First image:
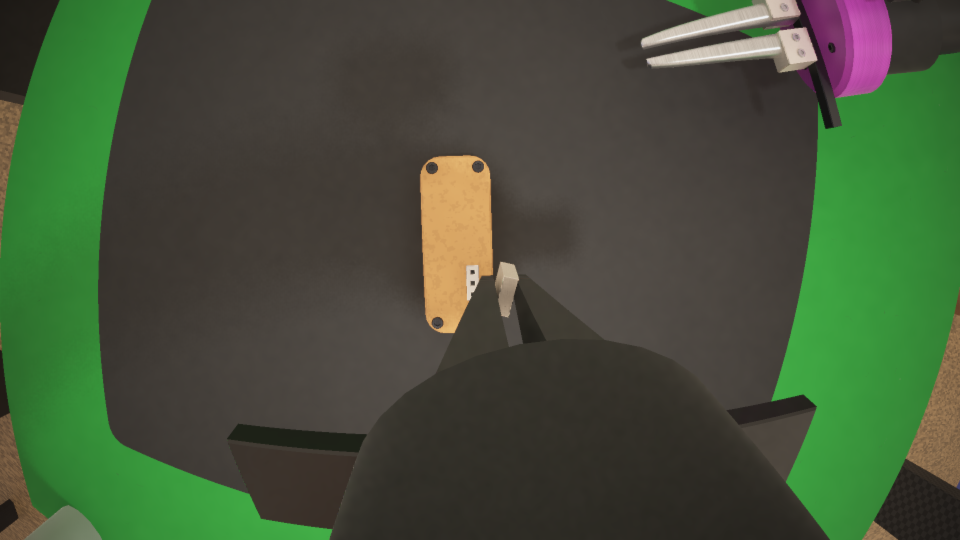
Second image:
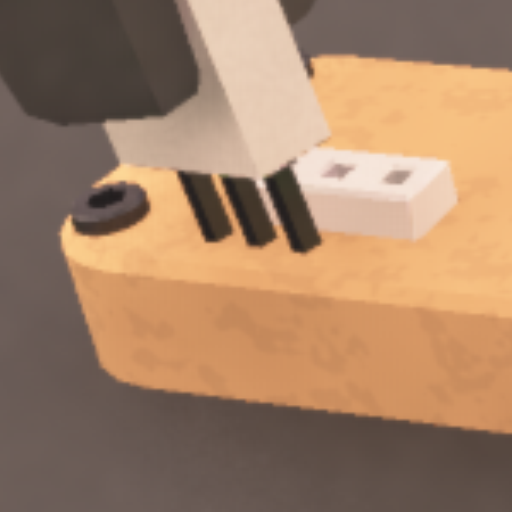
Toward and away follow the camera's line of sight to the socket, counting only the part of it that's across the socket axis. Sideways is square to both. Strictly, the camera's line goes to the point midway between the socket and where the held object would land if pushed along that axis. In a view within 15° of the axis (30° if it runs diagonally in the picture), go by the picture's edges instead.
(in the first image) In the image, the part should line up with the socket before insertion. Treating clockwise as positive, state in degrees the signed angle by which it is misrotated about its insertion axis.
+15°
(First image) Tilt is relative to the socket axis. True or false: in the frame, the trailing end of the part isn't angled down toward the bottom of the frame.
False
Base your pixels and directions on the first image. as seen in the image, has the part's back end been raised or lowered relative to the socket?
it's been lowered.
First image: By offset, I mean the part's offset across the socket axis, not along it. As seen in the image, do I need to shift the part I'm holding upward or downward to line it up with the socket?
downward
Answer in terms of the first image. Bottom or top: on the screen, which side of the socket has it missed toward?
top
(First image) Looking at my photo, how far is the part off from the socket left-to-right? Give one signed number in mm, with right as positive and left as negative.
+12.8 mm
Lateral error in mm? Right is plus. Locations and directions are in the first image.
12.8 mm
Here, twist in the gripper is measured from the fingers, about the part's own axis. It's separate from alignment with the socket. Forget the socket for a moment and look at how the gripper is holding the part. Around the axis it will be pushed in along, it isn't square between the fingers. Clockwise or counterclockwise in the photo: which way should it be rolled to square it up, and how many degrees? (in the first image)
counterclockwise, 15 degrees
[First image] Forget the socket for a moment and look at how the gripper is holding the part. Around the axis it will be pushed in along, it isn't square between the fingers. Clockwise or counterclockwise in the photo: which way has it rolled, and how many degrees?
clockwise, 15 degrees
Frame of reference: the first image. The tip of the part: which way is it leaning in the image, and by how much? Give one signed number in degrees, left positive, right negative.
-2°
